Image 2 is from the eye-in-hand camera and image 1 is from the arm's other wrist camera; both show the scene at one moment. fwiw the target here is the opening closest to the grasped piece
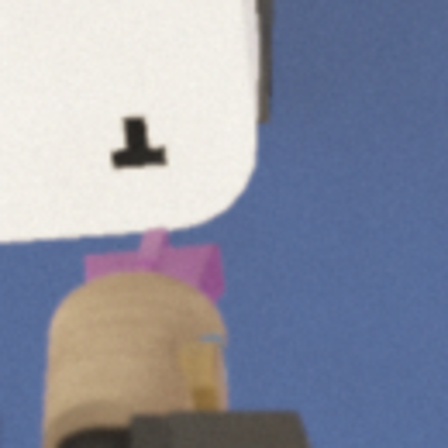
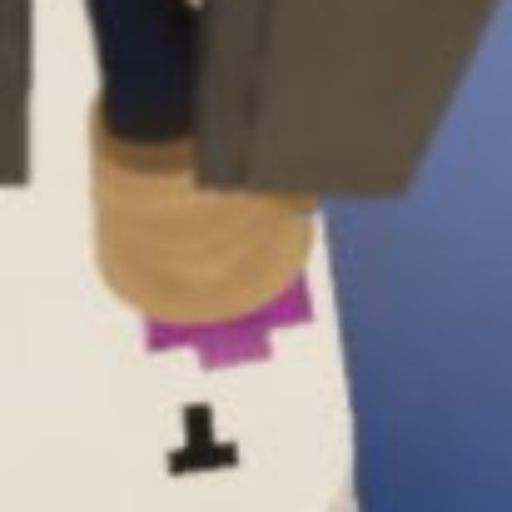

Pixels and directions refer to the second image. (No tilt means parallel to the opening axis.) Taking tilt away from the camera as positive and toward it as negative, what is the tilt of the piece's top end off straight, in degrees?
+3°
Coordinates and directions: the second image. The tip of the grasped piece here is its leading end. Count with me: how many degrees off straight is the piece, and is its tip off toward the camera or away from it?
3 degrees, toward the camera.
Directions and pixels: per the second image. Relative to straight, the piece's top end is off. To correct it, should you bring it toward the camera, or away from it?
toward
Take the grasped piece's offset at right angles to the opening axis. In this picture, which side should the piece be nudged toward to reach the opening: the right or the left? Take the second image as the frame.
It should be nudged toward the left.
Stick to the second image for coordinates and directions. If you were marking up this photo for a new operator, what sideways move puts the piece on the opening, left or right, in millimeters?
Left, 4.1 mm
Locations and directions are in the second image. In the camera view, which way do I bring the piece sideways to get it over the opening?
To the left
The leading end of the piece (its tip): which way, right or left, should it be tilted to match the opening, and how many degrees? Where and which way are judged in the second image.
Left, 2°
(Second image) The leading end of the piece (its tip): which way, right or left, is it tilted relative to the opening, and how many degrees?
Right, 2°
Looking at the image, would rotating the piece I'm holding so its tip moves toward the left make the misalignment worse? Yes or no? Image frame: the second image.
No
